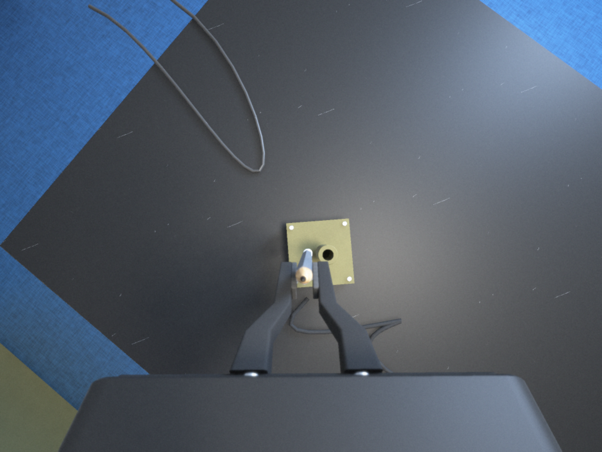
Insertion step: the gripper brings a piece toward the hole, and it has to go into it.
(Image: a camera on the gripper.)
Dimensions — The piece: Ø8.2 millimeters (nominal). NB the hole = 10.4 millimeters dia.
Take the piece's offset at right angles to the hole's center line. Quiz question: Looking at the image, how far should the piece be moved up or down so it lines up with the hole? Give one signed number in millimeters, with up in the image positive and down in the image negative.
-2 mm
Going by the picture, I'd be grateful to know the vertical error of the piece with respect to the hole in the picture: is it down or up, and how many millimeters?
Up, 2 mm
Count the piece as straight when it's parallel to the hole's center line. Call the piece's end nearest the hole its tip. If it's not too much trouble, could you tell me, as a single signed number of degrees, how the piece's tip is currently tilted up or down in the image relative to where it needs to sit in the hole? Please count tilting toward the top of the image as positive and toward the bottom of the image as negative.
+2°
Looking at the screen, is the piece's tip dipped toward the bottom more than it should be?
No
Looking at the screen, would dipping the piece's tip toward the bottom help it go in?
Yes
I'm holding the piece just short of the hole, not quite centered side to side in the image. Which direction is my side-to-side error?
Leftward.
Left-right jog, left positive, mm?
-19 mm
